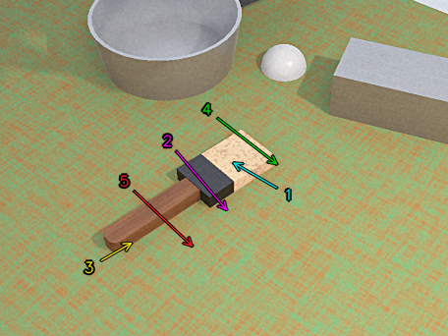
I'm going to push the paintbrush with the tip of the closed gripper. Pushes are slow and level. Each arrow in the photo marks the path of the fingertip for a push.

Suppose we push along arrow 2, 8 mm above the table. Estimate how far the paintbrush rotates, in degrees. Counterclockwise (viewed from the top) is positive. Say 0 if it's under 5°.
-25
